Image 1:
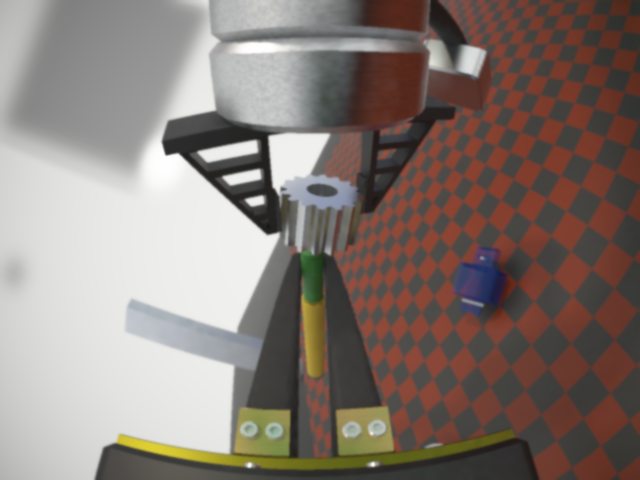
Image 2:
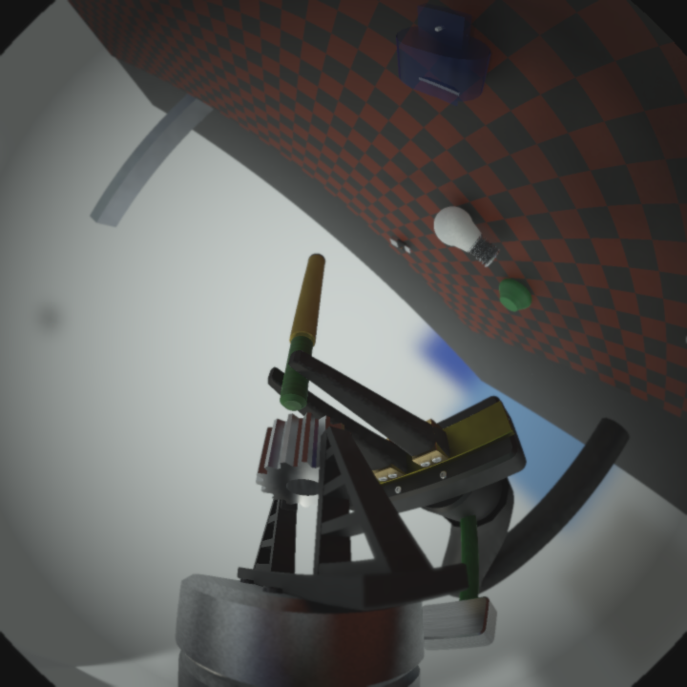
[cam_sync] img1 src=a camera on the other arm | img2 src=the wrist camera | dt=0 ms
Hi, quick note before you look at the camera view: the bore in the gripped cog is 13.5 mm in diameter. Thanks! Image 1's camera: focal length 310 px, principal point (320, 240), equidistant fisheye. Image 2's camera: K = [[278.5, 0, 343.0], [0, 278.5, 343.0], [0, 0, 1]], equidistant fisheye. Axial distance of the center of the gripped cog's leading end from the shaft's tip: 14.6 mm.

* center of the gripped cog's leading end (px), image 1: (317, 232)
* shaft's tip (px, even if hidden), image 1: (312, 245)
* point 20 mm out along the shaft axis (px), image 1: (311, 212)
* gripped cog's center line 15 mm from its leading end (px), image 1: (320, 203)
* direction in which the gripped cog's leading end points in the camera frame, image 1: [-0.11, 0.83, 0.54]
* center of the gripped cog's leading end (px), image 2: (308, 442)
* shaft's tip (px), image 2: (292, 405)
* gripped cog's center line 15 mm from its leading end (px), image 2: (306, 473)
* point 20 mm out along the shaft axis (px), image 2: (286, 447)
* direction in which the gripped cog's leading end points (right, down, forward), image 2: [-0.01, -0.54, 0.84]
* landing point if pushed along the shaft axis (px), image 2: (311, 412)
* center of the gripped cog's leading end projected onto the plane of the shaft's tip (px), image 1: (317, 256)
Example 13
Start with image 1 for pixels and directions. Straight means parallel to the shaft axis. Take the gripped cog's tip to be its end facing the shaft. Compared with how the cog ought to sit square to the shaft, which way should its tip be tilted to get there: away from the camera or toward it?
Away from the camera
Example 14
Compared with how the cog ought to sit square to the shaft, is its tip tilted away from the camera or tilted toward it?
Toward it
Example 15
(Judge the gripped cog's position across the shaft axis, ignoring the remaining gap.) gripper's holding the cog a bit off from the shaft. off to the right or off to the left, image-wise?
to the right
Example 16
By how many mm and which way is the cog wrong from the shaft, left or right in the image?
2.5 mm right
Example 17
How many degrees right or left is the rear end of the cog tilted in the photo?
7° right.
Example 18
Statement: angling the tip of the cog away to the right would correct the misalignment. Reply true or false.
true
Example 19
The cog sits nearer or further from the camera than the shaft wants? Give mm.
Nearer, 8.6 mm.
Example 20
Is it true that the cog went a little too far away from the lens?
No
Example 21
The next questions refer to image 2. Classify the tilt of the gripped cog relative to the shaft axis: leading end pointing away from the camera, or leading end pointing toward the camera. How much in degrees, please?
away, 9°
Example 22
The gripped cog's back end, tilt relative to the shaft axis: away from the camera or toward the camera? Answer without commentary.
toward
